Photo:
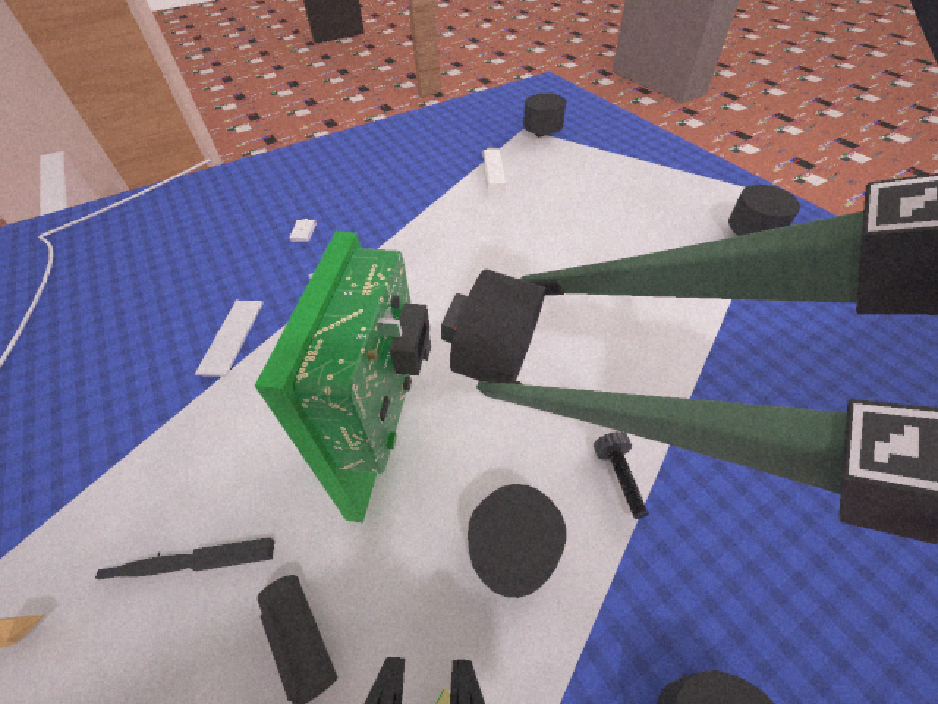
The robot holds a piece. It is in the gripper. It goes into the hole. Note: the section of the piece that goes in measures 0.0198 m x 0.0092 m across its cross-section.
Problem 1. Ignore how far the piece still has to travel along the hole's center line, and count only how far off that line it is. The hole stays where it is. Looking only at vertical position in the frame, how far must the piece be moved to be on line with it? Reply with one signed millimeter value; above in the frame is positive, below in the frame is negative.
-11.6 mm
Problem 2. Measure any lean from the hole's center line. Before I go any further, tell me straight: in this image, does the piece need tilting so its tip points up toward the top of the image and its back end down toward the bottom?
No
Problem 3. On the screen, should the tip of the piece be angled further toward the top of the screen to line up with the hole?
No
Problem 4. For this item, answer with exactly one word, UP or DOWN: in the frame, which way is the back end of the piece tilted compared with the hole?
DOWN
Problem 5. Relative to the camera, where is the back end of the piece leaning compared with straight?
Toward the camera
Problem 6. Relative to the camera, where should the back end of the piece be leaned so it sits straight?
Away from the camera
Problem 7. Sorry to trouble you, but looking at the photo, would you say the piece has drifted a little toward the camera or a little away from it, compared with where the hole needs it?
toward
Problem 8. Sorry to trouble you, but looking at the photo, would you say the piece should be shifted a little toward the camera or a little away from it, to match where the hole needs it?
away
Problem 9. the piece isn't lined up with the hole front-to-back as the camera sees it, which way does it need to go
back, away from the camera
